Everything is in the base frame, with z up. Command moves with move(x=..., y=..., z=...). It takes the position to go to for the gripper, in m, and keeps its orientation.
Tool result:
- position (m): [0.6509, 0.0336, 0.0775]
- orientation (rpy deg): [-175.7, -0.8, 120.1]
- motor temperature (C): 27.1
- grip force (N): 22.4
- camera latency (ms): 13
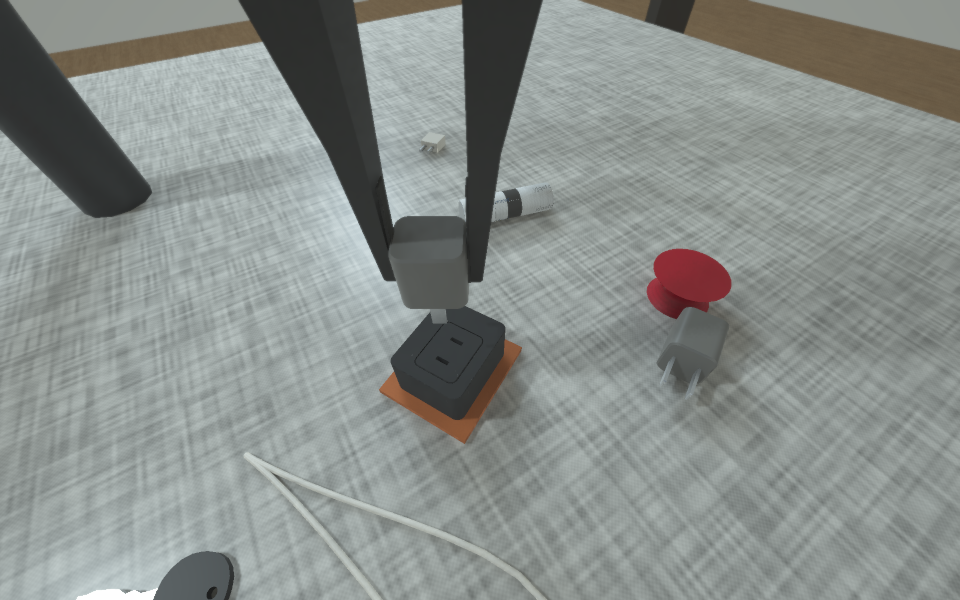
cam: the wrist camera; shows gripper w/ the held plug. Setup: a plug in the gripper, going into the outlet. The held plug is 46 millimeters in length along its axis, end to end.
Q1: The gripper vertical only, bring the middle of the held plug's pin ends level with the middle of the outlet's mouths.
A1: move(x=0.6509, y=0.0336, z=0.0527)
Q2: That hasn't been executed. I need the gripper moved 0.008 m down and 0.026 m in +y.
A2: move(x=0.6509, y=0.0596, z=0.0695)
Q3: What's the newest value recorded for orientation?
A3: [-175.7, -0.8, 120.1]
